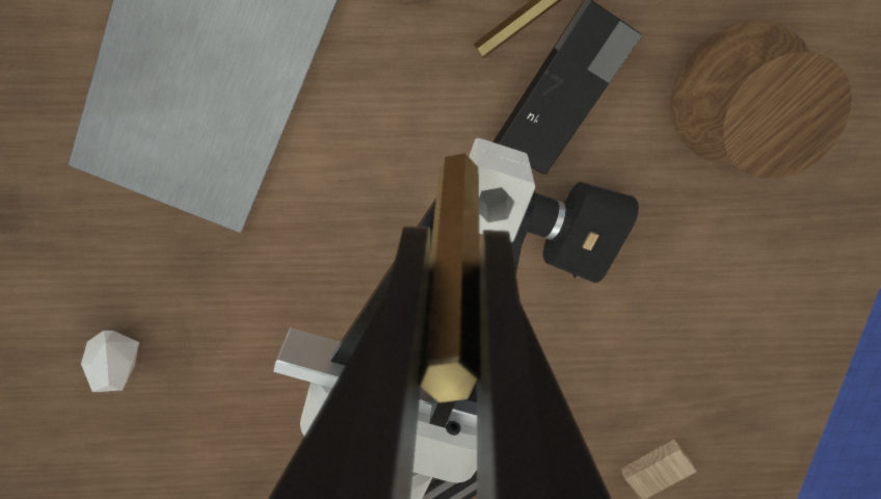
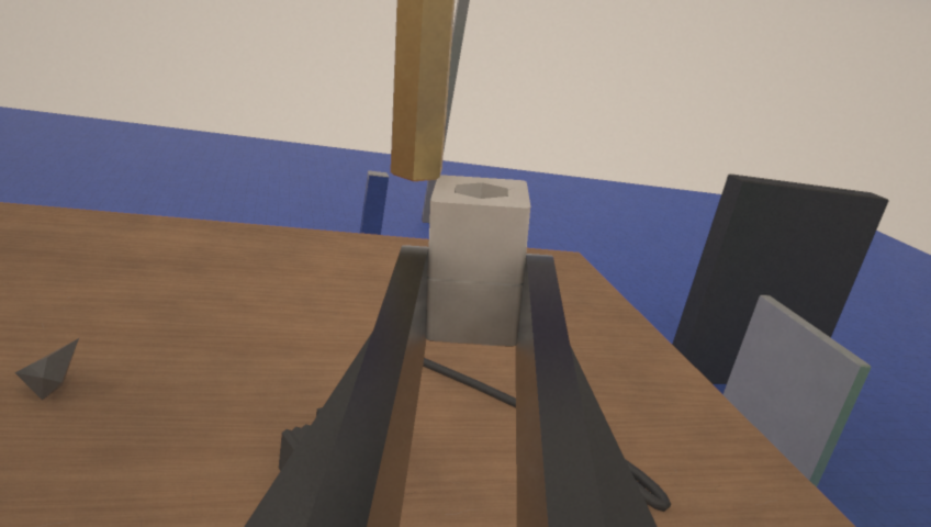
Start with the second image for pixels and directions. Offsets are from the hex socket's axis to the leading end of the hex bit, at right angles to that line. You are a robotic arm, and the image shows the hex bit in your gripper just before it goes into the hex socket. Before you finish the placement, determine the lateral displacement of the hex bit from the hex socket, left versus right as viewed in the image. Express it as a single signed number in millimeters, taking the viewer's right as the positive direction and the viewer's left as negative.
-10.9 mm
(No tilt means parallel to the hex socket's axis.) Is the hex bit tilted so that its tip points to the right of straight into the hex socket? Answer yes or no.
no
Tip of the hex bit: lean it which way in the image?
Right
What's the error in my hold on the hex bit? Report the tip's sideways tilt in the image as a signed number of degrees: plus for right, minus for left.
-1.7°
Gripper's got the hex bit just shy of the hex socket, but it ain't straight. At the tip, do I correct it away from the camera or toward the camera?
Toward
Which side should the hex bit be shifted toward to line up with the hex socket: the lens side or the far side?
the lens side
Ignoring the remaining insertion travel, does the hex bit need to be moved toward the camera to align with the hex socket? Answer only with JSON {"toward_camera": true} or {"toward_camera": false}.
{"toward_camera": true}
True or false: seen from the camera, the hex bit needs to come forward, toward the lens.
True
